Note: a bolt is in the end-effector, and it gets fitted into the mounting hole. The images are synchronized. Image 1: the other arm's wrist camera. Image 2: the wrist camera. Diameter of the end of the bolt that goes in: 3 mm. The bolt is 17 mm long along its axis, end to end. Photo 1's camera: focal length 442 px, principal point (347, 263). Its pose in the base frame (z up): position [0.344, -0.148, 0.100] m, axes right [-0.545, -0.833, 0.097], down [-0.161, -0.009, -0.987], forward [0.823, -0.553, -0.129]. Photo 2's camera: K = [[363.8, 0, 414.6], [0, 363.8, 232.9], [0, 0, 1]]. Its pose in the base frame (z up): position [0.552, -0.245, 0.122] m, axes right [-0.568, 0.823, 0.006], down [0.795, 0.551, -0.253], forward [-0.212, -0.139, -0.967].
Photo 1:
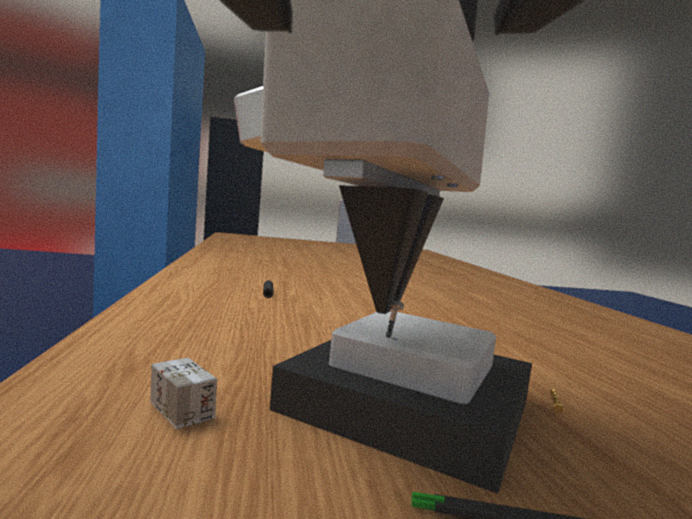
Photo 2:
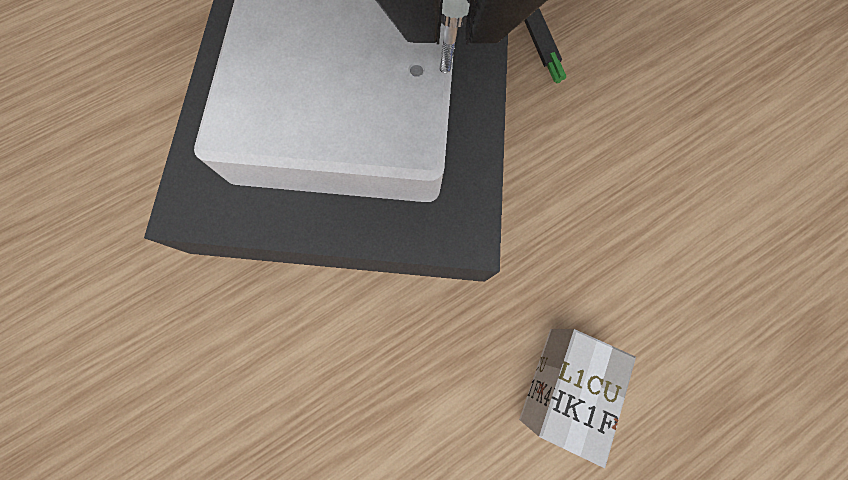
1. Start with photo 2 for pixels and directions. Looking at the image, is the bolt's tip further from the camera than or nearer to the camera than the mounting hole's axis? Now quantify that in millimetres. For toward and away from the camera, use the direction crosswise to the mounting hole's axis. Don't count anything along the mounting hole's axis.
Nearer, 1.3 mm

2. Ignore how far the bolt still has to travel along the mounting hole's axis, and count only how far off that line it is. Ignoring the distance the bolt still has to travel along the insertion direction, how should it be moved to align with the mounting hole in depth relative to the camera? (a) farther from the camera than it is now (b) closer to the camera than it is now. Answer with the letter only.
a

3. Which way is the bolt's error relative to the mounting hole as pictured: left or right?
Right

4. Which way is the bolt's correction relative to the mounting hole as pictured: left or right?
Left

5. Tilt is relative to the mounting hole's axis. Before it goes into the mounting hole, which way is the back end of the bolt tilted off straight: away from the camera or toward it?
The back end is tilted 8° away from the camera.

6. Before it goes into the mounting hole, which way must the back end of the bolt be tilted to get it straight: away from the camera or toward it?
The back end must be tilted 8° toward the camera.
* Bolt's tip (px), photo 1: (387, 337)
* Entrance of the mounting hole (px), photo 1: (395, 338)
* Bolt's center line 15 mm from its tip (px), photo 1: (395, 306)
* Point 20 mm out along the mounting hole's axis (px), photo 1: (400, 297)
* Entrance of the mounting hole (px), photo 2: (416, 69)
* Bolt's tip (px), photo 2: (445, 69)
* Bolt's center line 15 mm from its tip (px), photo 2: (453, 14)
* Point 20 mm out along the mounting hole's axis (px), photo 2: (417, 4)
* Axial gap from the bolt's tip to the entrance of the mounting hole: 2.4 mm
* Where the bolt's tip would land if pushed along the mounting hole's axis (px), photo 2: (444, 75)
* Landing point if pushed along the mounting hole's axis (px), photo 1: (387, 342)
